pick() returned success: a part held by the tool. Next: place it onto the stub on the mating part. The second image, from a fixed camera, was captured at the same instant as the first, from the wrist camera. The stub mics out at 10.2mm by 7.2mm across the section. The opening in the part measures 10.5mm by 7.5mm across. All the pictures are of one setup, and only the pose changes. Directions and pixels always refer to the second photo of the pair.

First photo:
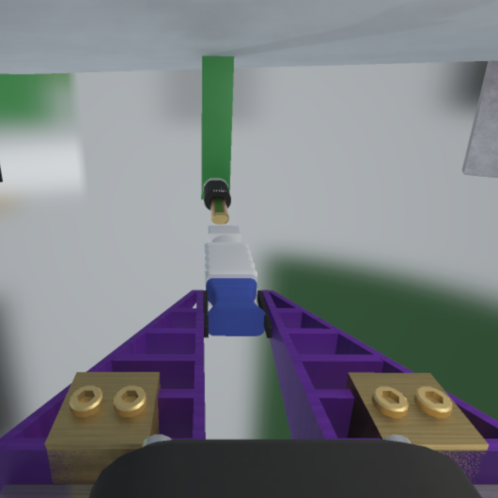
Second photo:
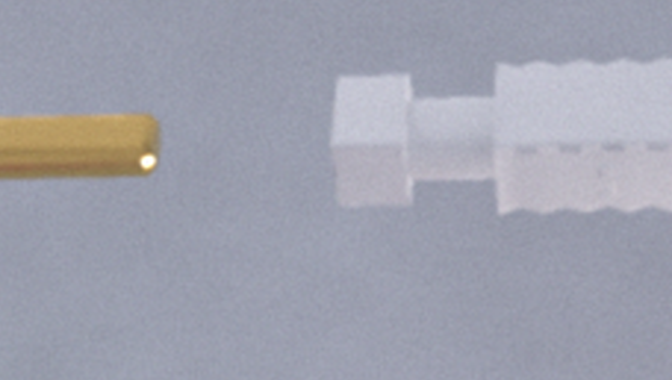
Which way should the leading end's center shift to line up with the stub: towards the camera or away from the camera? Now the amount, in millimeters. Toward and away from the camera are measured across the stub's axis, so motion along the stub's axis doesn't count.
0.0 mm

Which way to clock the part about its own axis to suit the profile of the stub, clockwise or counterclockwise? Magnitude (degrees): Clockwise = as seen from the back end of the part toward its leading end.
0°

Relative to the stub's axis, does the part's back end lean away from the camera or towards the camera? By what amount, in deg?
0°
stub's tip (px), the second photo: [156, 144]

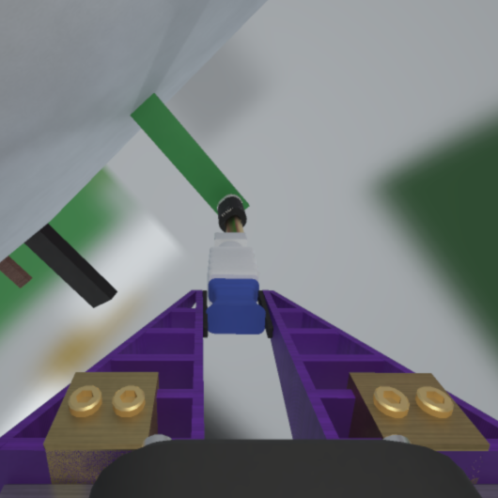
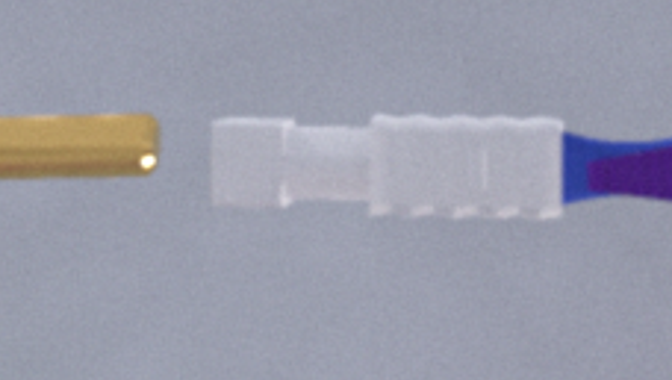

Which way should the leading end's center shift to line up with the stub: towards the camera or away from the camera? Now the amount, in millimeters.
4.2 mm towards

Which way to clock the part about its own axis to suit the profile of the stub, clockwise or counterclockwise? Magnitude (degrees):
40° counterclockwise

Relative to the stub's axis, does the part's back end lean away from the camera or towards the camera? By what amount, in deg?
2° away
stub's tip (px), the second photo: [156, 144]

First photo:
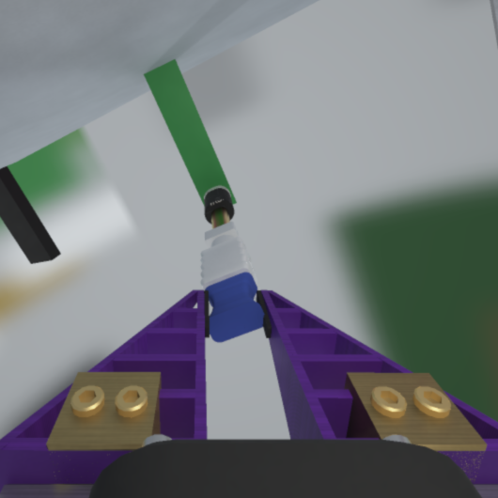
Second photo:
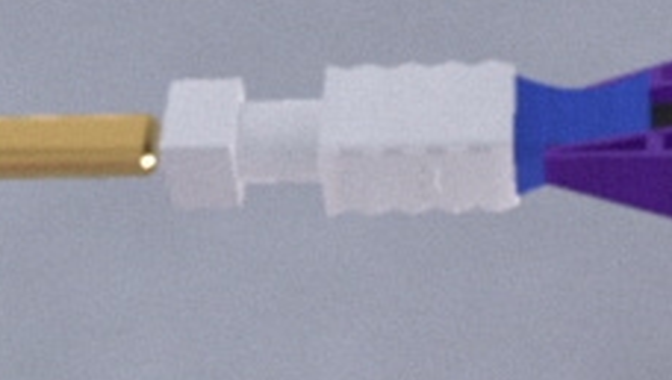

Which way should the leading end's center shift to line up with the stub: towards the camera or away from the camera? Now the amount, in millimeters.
0.1 mm away

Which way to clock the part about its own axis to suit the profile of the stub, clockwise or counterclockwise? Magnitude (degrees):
0°

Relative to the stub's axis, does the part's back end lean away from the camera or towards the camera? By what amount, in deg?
0°
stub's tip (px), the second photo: [156, 144]
